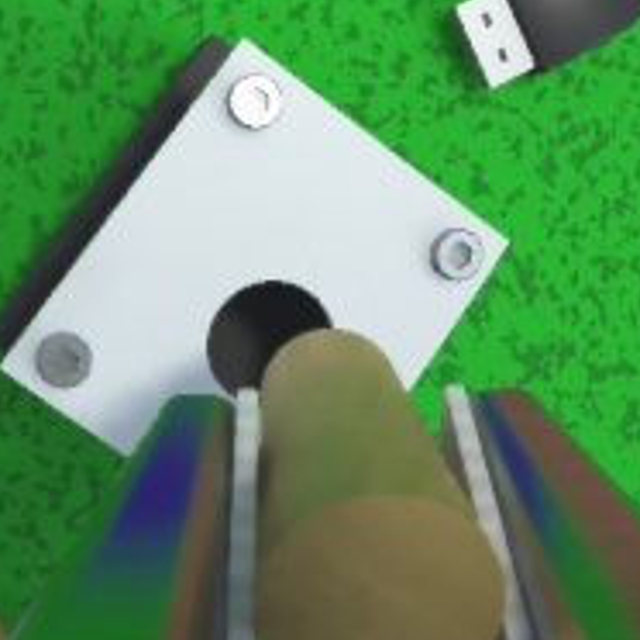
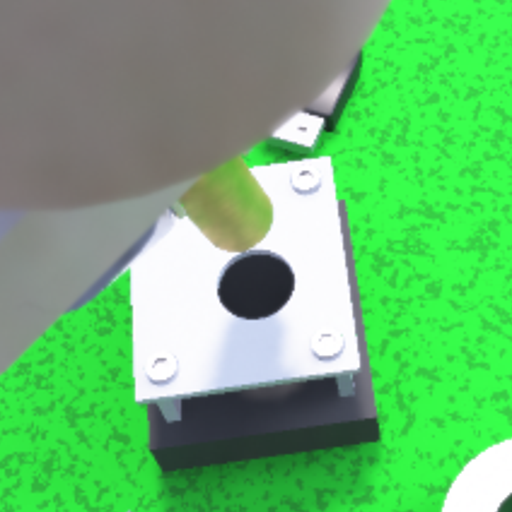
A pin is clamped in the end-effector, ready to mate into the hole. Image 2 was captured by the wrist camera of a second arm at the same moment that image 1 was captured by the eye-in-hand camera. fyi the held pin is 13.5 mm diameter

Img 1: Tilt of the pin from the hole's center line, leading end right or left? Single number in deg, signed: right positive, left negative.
12

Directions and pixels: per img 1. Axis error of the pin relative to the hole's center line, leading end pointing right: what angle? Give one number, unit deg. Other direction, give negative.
12

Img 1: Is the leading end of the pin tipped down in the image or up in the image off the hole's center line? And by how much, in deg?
up, 1°

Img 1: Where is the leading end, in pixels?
(329, 395)

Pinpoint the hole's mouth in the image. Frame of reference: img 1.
(271, 345)

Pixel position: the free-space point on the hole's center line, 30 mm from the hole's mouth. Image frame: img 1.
(339, 402)

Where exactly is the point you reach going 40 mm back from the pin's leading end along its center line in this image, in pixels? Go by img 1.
(367, 550)

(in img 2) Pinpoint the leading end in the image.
(238, 217)

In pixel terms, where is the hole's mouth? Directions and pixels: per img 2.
(255, 283)

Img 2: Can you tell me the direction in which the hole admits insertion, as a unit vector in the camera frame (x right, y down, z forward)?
[0.08, 0.53, 0.85]

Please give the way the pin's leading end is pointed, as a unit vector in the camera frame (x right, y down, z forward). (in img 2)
[0.22, 0.38, 0.90]

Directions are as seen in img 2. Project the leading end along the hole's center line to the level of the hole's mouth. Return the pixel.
(257, 284)

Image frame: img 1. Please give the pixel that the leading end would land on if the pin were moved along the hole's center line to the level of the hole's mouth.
(273, 347)
